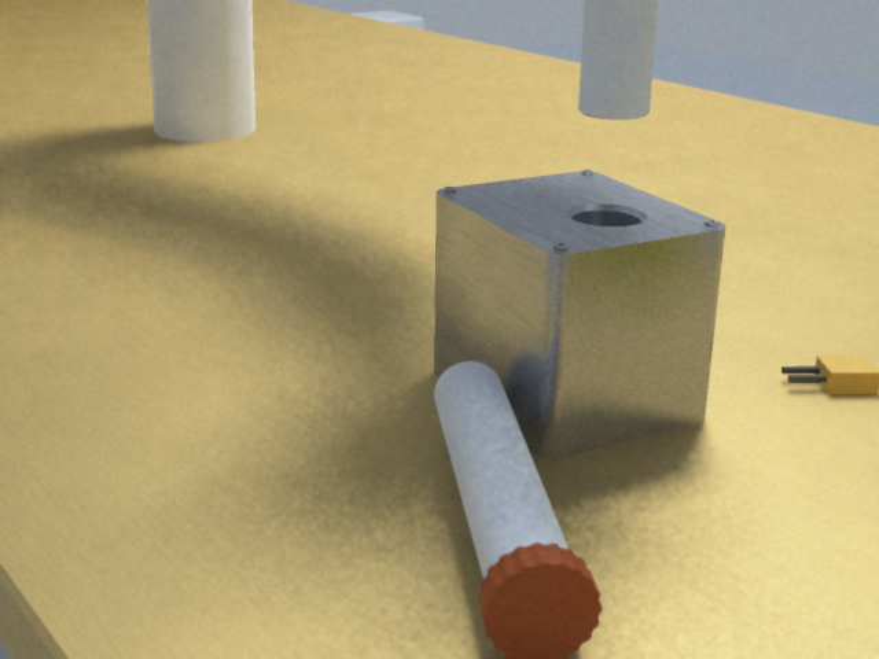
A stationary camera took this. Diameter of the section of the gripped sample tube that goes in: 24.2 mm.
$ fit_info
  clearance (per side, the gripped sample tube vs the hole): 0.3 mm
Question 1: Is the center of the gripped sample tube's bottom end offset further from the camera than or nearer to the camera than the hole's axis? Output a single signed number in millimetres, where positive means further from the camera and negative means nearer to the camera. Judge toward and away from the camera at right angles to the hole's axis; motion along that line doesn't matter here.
0.0
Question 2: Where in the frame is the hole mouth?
[606, 214]
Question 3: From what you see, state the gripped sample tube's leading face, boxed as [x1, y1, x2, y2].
[581, 106, 645, 120]
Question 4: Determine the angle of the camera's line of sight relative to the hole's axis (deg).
74°
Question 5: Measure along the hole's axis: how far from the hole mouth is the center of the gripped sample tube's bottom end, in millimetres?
35.9 mm
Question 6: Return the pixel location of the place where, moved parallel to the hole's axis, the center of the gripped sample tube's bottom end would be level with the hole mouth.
[606, 214]
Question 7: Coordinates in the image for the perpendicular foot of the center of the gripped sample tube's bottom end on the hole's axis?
[613, 113]
